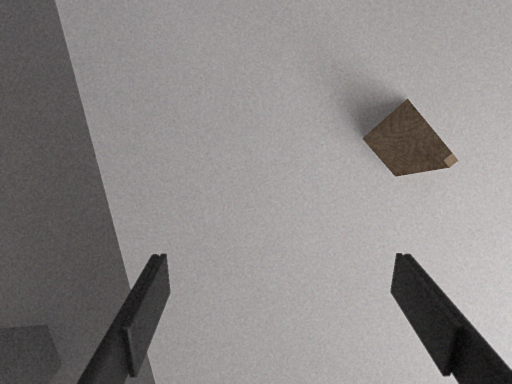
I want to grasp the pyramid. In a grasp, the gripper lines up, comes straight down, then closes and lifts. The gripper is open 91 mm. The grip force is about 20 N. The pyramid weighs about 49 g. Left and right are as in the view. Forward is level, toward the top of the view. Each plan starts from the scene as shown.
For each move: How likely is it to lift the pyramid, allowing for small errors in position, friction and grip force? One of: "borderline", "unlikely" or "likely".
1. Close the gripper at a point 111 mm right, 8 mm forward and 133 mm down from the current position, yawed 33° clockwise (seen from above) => borderline
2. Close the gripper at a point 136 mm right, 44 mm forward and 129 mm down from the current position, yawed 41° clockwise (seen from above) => unlikely
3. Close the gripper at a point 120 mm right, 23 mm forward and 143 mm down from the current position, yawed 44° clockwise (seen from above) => likely
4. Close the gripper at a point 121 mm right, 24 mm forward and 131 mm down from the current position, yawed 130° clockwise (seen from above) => likely
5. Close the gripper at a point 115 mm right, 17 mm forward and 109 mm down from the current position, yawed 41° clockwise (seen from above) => likely
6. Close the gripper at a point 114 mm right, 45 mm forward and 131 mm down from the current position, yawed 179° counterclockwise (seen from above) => unlikely
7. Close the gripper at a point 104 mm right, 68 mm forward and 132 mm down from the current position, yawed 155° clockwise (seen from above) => unlikely
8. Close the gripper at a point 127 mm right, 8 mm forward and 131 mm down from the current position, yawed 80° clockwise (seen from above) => likely
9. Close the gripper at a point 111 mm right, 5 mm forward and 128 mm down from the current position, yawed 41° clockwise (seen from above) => unlikely
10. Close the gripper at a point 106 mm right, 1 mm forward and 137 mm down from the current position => unlikely
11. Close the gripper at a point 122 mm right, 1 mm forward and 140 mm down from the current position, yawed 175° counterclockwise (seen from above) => unlikely
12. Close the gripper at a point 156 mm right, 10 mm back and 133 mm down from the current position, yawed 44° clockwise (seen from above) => unlikely
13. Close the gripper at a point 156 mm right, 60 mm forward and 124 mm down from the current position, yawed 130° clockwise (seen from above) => unlikely
